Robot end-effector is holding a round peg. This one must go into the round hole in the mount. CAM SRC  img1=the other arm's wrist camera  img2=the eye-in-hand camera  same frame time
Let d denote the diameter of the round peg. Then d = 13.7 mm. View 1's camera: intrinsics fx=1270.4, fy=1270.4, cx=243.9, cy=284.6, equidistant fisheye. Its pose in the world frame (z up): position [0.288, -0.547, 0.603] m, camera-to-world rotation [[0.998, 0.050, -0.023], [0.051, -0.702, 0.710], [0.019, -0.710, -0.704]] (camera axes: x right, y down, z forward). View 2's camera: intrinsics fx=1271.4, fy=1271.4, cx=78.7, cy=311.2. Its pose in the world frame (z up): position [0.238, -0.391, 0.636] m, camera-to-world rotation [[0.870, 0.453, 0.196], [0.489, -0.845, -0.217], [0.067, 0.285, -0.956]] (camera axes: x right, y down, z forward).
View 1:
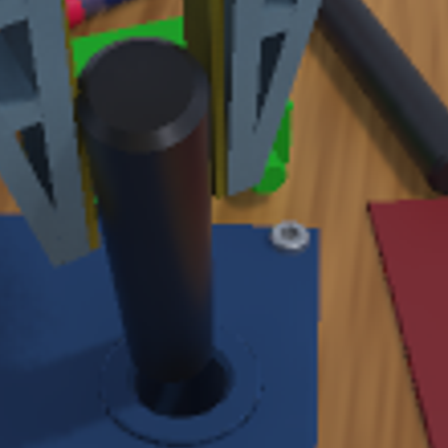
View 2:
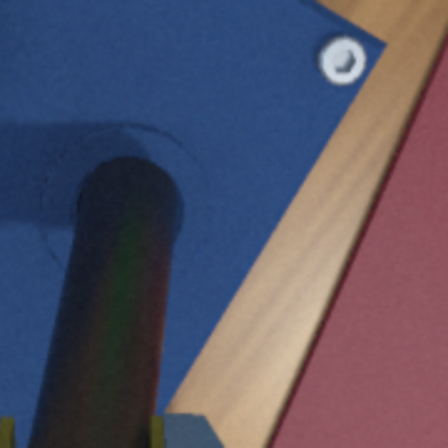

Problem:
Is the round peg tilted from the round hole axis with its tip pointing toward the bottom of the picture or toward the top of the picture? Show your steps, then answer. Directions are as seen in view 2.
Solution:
Tip at (131, 193)
30 mm back along its center line: (110, 321)
If it were straight, that would be at (158, 241)
The difference has a component of 84.4 px toward the bottom of the picture
At about 7.82 px/mm, that's 84.4 / 7.82 = 10.8 mm
Its rear end leans asin(10.8 / 30) = 21° that way, so its tip points toward the top of the picture
So: up

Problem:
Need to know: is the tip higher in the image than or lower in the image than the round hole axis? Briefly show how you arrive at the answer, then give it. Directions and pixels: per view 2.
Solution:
Tip at (131, 193), round hole at (127, 213)
Gap along the axis ≈ 3.9 mm
Pushed straight in, it lands at (128, 188)
Its miss has a component of 25.3 px toward the top of the picture
Scale that way ≈ 6.68 px/mm
Offset = 25.3 / 6.68 = 3.8 mm
So: higher

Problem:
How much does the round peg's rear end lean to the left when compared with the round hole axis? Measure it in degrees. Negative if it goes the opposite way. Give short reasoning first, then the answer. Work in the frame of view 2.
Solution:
Tip at (131, 193)
30 mm back along its center line: (110, 321)
If it were straight, that would be at (158, 241)
The difference has a component of 44.0 px to the left
At about 8.07 px/mm, that's 44.0 / 8.07 = 5.5 mm
Its rear end leans asin(5.5 / 30) = 11° that way, so its tip points to the right
So: +11
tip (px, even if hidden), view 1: (171, 344)
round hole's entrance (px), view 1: (180, 377)
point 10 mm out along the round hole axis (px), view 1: (179, 334)
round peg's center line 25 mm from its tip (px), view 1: (164, 285)
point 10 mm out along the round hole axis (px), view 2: (134, 228)
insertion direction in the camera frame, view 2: [-0.07, -0.28, 0.96]
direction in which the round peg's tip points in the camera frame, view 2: [0.12, -0.61, 0.78]
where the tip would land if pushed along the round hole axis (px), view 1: (171, 360)
